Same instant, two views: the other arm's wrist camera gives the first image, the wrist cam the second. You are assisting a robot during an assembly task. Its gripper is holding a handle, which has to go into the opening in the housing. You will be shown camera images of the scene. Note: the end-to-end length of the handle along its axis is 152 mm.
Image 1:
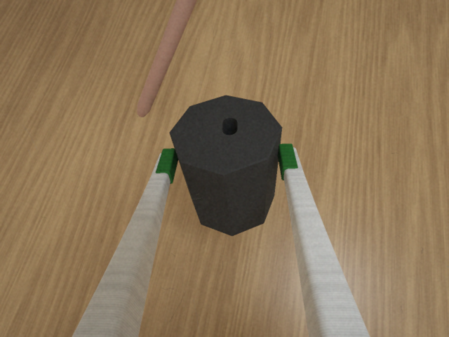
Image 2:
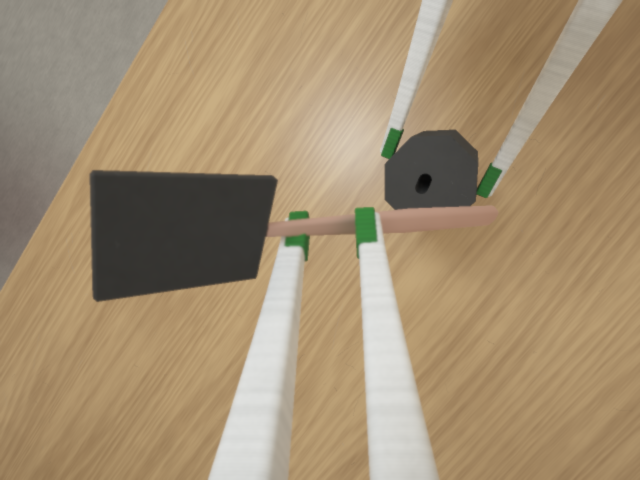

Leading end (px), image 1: (141,112)
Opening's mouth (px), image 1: (229,126)
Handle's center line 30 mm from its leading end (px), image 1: (168,44)
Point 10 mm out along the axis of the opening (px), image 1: (228,106)
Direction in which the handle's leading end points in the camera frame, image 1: [-0.49, 0.58, 0.65]
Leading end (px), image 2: (493,215)
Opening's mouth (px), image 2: (423,183)
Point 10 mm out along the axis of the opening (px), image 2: (420,187)
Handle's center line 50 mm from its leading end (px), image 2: (418,220)
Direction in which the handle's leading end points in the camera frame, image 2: [0.81, -0.07, 0.59]
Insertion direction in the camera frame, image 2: [0.36, -0.31, 0.88]
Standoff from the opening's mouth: 10.4 mm
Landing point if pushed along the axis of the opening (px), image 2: (492,209)
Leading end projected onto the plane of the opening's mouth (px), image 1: (149,131)
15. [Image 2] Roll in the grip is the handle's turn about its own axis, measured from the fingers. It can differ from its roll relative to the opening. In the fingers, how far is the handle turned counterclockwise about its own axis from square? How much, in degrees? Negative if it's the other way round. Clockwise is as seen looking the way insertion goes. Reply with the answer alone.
-30
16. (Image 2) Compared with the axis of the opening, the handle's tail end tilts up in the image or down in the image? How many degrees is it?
Up, 7°
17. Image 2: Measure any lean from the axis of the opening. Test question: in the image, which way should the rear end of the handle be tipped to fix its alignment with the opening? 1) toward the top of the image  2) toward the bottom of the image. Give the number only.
2
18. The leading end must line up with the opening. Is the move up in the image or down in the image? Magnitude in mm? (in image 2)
Up, 9.7 mm
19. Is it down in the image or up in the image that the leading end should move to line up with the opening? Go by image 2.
Up
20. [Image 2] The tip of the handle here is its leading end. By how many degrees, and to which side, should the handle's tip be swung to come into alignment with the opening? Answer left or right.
33 degrees, left
